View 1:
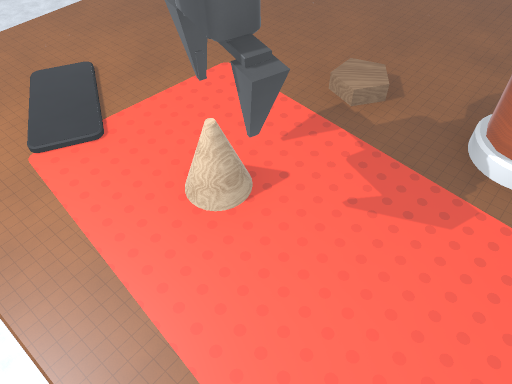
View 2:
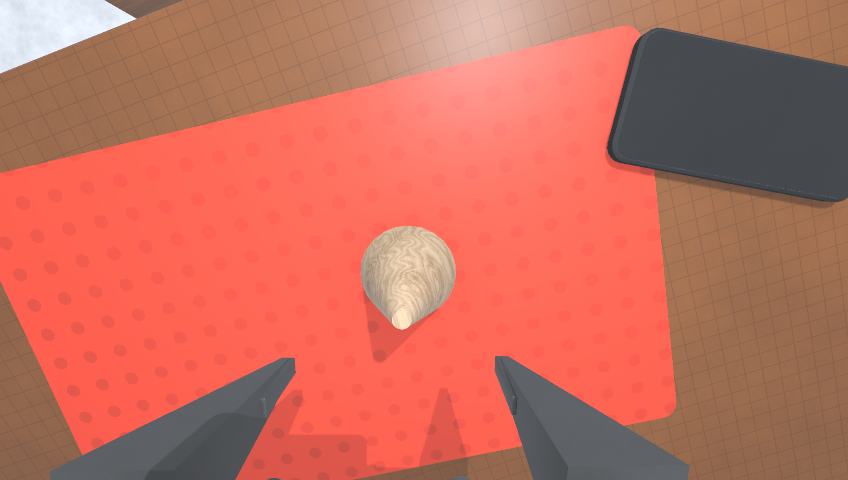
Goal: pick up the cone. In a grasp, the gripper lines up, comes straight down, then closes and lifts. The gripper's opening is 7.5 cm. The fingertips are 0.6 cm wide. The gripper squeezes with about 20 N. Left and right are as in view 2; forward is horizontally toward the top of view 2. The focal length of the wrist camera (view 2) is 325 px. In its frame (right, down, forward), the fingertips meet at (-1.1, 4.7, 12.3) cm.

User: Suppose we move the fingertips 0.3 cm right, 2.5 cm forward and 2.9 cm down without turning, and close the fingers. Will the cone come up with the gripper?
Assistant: No.

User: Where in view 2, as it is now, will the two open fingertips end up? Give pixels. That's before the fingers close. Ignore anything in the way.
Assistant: (323, 278) and (488, 278)

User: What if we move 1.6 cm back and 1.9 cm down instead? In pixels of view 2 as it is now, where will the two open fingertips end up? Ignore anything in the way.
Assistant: (314, 374) and (483, 373)

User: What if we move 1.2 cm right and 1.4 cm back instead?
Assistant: (330, 399) and (525, 397)

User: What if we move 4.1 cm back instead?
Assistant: (302, 459) and (490, 457)

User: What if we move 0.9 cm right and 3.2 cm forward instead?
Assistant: (313, 283) and (521, 282)

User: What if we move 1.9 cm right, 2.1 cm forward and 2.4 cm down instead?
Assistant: (356, 289) and (527, 288)

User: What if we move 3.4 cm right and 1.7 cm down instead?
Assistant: (390, 342) and (564, 341)
